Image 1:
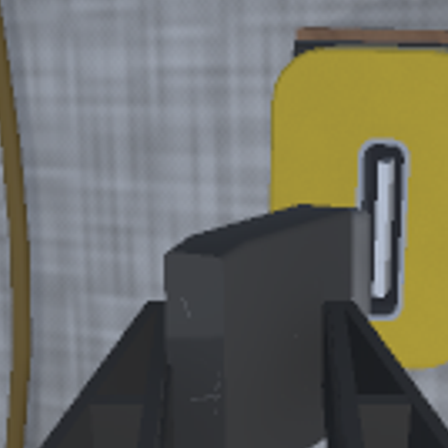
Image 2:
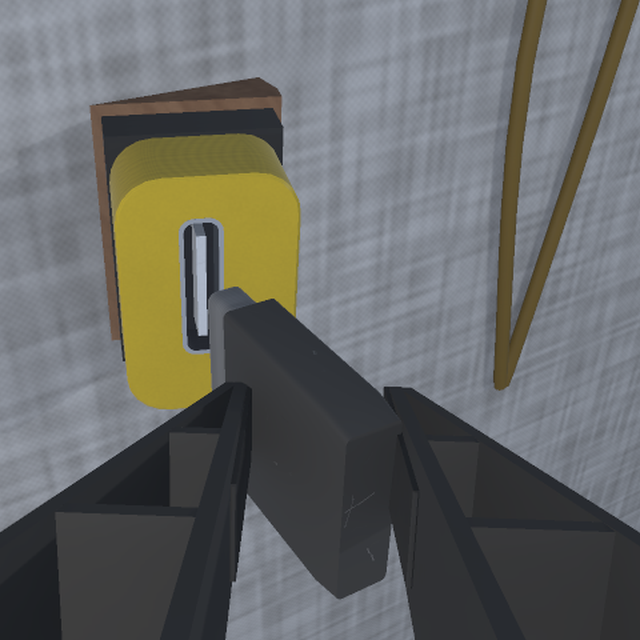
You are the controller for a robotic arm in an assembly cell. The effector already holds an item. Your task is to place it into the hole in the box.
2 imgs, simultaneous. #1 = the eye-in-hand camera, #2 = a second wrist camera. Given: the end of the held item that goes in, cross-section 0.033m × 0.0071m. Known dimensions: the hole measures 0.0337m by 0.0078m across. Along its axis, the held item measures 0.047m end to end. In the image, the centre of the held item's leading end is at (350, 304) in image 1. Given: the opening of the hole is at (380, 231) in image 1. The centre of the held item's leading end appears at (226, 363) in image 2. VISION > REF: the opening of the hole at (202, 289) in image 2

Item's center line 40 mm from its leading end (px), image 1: (221, 361)
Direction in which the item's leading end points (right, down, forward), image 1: [0.53, -0.24, 0.82]
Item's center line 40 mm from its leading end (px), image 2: (343, 489)
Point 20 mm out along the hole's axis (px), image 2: (214, 338)
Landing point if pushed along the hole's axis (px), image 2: (201, 265)
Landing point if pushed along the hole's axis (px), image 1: (380, 263)

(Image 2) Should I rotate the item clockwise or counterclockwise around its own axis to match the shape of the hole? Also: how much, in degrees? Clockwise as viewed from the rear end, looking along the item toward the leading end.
Clockwise, 1°

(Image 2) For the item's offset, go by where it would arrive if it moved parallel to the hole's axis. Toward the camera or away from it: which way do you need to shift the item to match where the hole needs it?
Away

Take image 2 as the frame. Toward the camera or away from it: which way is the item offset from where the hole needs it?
Toward

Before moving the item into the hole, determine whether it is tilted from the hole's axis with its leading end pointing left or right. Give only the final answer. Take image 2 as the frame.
Left

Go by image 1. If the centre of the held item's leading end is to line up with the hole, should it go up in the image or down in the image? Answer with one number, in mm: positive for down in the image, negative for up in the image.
-6

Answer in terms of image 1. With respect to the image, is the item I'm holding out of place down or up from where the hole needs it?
down
